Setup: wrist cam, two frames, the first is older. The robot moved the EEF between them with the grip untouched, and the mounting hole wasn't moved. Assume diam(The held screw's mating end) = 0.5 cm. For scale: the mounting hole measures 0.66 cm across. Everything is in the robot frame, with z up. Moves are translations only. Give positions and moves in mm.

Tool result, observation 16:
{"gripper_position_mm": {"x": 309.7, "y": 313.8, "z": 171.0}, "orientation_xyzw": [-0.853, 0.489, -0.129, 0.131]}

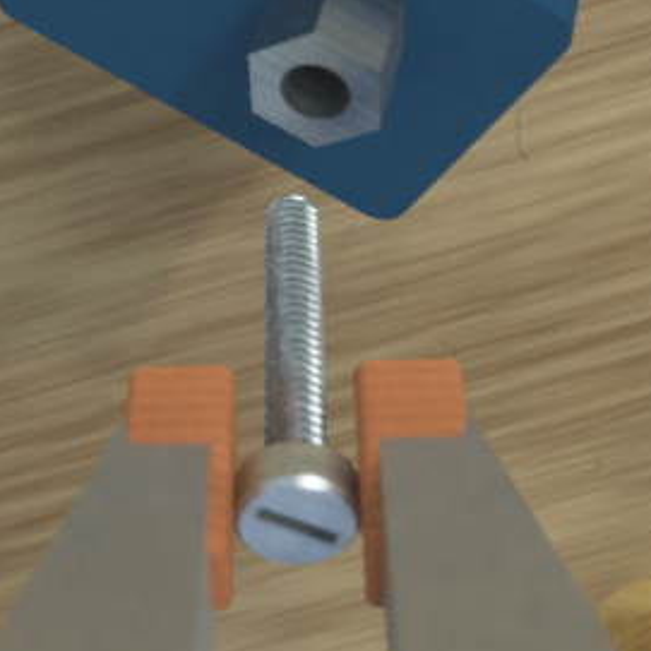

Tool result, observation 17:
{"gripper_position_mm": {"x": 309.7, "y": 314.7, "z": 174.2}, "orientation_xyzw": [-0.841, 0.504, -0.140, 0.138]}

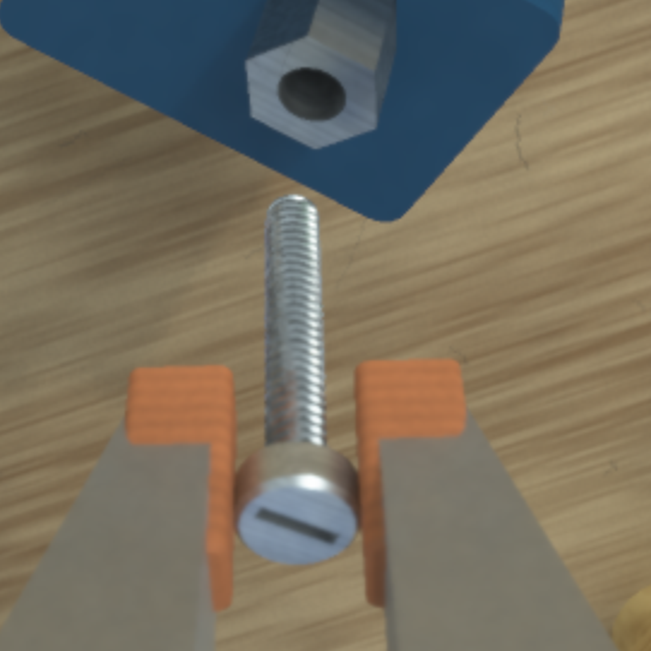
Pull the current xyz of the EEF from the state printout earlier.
{"x": 309.7, "y": 314.7, "z": 174.2}
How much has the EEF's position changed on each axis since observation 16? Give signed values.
{"x": 0.0, "y": 0.9, "z": 3.2}
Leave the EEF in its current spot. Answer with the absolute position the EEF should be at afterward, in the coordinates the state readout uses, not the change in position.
{"x": 309.7, "y": 314.7, "z": 174.2}
